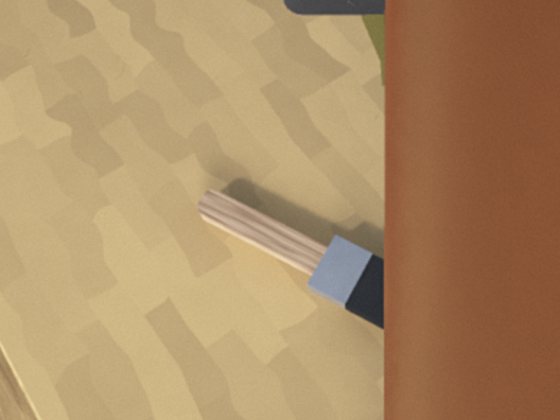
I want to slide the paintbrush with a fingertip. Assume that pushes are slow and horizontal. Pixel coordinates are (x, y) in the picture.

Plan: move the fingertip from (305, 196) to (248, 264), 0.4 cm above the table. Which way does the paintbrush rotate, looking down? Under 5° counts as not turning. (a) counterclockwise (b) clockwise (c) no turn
a
